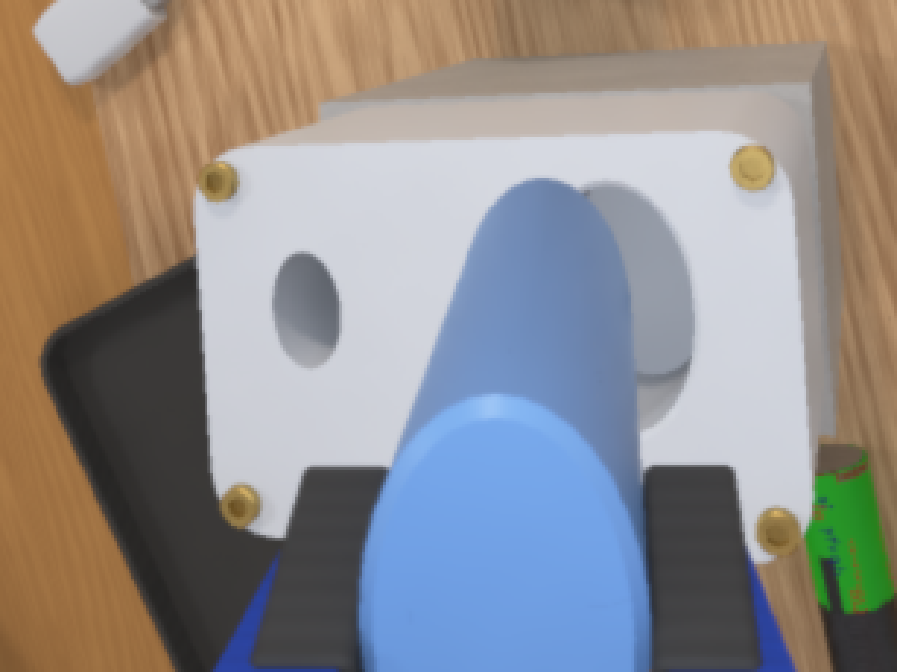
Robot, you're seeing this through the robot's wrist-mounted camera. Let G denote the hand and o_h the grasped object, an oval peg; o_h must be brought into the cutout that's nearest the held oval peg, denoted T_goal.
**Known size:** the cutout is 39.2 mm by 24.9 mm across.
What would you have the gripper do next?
Tilt the oval peg's rear end 12 deg left and 4 deg up in the image, pivoting on its tip. Twist it 3 deg counterclockwise, as seen from its rear end. Shift the oval peg 0.19 cm right and 0.96 cm down in the image. Then push it straight in.
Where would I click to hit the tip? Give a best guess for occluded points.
(546,313)
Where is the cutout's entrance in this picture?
(613,312)
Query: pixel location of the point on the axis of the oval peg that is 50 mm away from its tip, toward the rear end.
(519,515)
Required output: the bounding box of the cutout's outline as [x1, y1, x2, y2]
[536, 188, 694, 436]
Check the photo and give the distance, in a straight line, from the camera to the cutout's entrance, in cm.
20.0 cm
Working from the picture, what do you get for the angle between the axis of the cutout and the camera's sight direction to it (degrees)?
20 deg
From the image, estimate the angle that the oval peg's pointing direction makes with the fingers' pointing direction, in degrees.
18 deg
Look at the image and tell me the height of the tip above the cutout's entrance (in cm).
3.49 cm
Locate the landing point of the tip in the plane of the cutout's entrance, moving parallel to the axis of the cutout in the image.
(601,249)
